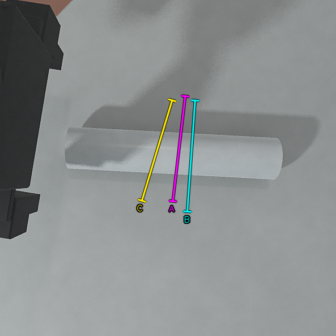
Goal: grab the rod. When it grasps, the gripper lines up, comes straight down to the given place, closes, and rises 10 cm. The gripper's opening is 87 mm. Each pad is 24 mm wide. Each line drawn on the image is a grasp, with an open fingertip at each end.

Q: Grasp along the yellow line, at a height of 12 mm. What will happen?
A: It's held firmly, and lifts cleanly.
